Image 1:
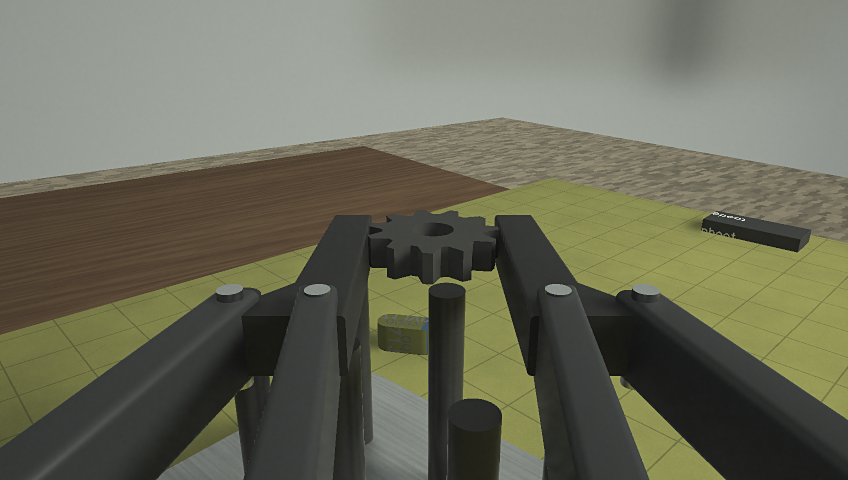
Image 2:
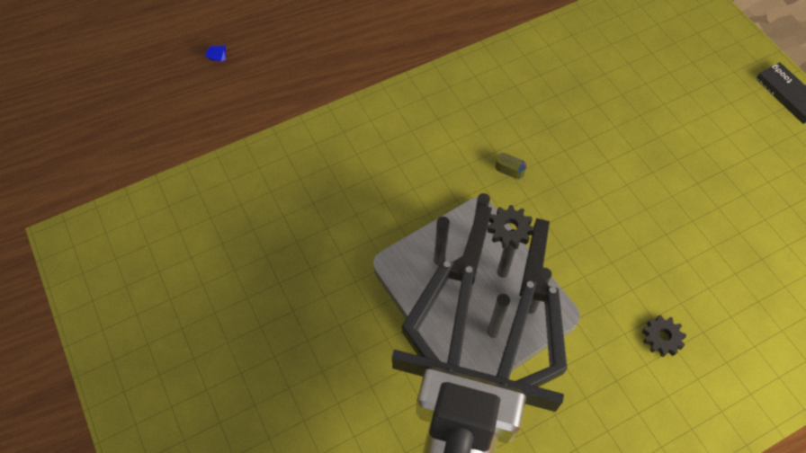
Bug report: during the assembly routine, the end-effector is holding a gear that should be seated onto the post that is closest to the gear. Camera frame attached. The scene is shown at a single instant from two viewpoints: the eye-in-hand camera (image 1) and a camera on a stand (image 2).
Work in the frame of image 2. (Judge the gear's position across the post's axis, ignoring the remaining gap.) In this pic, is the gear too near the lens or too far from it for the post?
Too near
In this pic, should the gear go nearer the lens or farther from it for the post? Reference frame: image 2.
Farther
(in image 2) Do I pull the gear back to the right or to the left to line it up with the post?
right
